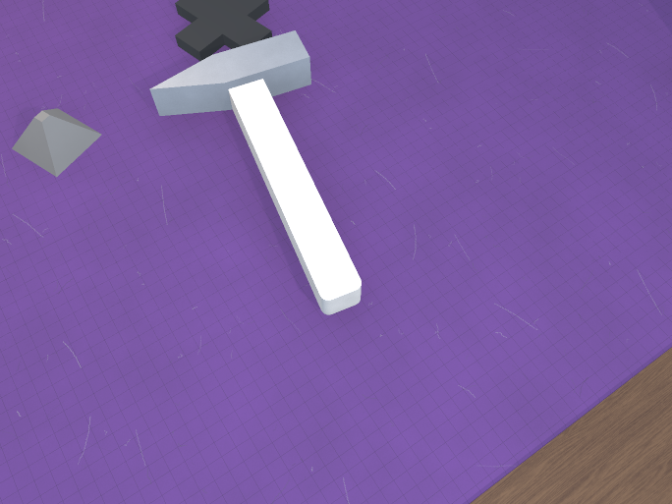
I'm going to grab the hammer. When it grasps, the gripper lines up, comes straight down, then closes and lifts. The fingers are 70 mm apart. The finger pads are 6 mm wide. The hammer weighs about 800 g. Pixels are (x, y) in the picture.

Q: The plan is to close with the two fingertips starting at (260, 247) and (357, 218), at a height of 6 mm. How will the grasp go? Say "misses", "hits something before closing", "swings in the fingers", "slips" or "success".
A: swings in the fingers
